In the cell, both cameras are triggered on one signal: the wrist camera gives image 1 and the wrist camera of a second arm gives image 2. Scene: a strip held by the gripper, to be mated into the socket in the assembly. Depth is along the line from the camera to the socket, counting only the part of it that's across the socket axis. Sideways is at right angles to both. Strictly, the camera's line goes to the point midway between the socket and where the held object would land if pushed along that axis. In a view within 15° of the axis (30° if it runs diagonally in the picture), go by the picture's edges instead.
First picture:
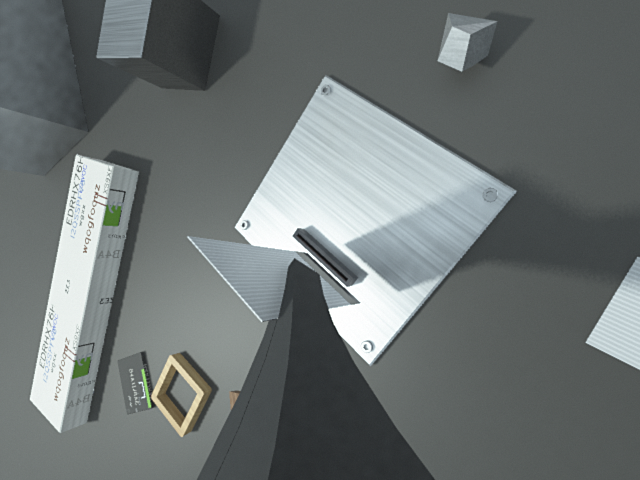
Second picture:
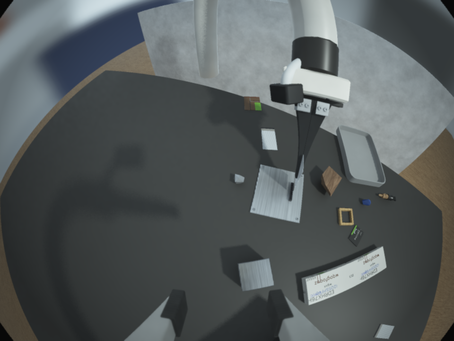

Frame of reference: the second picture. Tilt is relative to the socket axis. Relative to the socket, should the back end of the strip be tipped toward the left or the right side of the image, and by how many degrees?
Toward the right side, 4 degrees

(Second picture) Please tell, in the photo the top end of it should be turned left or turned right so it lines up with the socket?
right

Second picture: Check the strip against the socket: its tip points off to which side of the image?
Right

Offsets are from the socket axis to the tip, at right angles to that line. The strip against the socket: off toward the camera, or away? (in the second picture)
away

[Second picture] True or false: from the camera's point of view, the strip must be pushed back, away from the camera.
False

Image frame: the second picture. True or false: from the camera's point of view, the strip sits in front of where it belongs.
False
